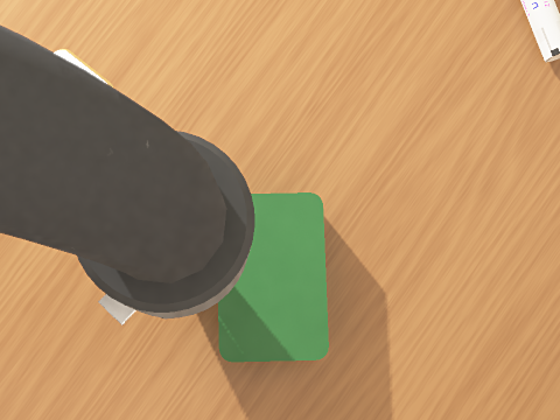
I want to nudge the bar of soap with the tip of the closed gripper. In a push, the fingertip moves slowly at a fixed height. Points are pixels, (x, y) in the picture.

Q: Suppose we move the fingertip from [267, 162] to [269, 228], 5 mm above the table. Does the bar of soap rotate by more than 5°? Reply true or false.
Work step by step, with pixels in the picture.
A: In the picture, it goes mostly down.
The center of mass is at [270, 278].
The push's line passes through the center of mass.
Pushing down, through the center of mass, slides it with almost no turn.
Answer: false
